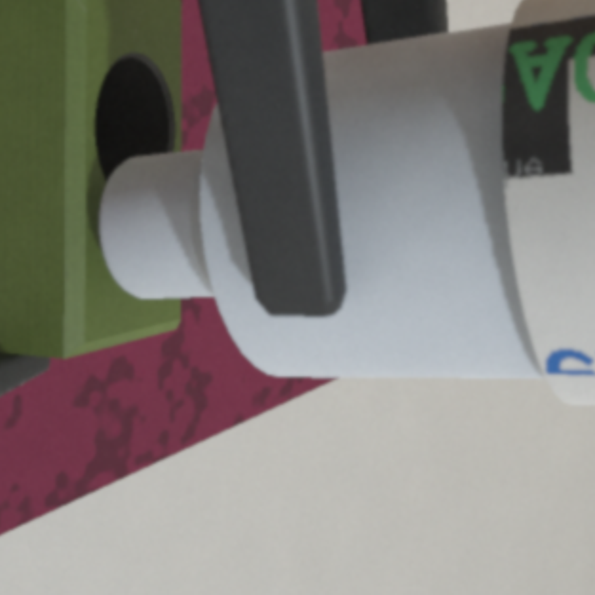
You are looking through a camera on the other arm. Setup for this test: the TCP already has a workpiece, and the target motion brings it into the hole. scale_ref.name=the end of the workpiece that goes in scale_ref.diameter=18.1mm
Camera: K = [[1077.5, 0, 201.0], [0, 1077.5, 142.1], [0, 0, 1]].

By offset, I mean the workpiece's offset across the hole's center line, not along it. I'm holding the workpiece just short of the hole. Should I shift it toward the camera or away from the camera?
I should shift it away from the camera.
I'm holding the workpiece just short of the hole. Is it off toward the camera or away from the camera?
It's off toward the camera.
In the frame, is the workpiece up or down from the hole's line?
It's down from the line in the frame.
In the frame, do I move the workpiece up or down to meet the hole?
up
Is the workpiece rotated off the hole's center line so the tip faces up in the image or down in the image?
Down
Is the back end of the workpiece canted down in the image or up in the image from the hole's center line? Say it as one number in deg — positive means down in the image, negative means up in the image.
-5.4
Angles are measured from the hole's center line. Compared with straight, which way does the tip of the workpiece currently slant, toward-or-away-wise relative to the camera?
Away from the camera
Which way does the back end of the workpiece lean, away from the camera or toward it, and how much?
Toward the camera, 1.5 degrees.
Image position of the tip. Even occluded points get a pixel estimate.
x=138, y=227
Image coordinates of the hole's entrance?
x=137, y=128
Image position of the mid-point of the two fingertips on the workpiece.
x=373, y=255
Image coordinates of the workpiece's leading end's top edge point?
x=134, y=161
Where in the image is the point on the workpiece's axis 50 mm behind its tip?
x=536, y=197
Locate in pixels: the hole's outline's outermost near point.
x=97, y=125
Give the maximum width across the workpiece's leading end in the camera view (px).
134 px
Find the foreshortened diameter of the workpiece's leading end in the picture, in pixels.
74 px
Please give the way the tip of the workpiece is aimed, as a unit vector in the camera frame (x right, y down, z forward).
[-0.86, 0.10, 0.50]
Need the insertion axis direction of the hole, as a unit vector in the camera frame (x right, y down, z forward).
[-0.88, 0.01, 0.48]
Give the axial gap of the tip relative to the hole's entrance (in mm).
4.3 mm
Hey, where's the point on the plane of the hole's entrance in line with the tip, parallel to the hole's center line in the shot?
x=110, y=226
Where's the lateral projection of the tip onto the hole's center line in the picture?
x=164, y=128
